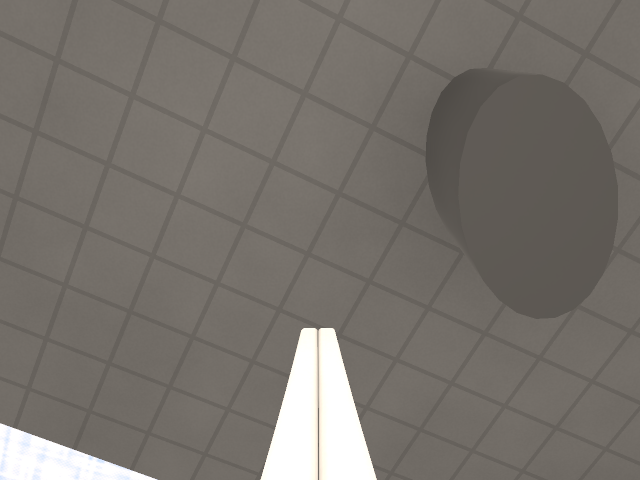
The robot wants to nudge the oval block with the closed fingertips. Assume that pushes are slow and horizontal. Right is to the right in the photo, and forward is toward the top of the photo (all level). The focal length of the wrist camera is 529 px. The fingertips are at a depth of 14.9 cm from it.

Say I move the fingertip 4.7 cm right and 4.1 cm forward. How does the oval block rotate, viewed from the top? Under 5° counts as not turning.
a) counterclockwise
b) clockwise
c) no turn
c

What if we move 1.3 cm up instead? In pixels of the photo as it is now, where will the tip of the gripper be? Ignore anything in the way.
(318, 367)

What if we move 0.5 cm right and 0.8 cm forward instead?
(334, 314)

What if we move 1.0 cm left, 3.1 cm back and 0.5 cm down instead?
(284, 420)

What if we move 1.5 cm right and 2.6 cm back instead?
(366, 417)

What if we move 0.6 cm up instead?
(318, 352)
